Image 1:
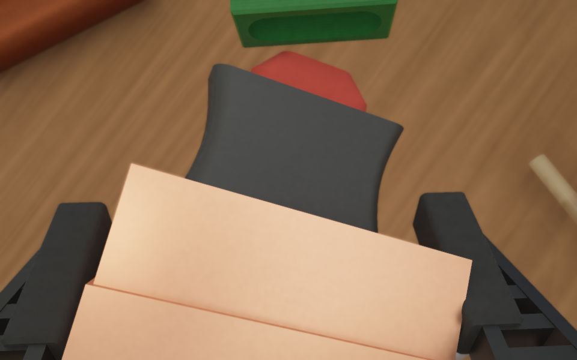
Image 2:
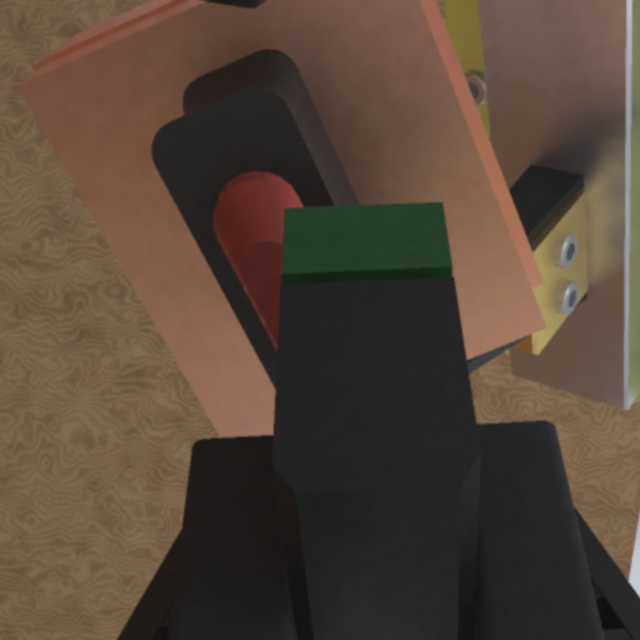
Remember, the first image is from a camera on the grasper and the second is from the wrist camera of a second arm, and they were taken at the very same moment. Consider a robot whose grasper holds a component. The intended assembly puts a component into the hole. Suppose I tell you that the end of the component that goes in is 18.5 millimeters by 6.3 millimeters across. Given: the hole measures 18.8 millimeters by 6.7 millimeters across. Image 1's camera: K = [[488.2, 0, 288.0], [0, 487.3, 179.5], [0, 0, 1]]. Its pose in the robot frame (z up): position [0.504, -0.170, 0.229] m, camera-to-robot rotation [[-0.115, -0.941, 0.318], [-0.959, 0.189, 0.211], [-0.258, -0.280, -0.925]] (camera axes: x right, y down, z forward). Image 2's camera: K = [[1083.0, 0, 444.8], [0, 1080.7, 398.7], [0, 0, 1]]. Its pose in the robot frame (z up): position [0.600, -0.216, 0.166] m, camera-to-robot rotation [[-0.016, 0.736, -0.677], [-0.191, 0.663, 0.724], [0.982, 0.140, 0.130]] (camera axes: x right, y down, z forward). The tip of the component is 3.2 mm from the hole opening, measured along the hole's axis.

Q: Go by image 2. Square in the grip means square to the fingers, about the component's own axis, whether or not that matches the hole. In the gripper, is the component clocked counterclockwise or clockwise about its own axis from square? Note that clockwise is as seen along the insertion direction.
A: Clockwise
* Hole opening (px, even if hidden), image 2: (370, 337)
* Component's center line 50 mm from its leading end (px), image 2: (307, 149)
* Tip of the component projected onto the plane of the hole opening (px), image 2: (290, 341)
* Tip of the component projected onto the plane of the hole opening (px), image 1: (314, 46)
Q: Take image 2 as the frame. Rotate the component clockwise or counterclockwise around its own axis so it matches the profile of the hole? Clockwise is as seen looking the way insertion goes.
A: Counterclockwise
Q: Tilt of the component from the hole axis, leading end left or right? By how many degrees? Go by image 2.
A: Left, 0.4°
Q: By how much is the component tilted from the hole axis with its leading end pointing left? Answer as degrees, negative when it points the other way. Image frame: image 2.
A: 0.4
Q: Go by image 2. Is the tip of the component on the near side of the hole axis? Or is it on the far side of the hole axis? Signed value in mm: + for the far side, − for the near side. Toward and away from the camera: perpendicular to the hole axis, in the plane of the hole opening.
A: 0.4
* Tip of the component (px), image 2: (291, 313)
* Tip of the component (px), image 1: (315, 66)
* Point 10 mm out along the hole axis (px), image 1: (317, 93)
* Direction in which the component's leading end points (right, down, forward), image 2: [0.09, 0.44, -0.89]
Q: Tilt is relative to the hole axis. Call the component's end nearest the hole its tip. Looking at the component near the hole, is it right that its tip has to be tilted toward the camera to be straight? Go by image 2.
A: No
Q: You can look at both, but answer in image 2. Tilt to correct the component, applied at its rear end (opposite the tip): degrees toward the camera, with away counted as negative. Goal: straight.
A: 15.8°
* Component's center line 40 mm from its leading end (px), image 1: (248, 333)
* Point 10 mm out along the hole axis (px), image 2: (366, 255)
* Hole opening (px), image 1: (314, 27)
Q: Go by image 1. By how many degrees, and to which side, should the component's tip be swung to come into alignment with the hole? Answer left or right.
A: 15.8 degrees, left
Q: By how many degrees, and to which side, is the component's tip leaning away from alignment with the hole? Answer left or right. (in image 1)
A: 15.8 degrees, right
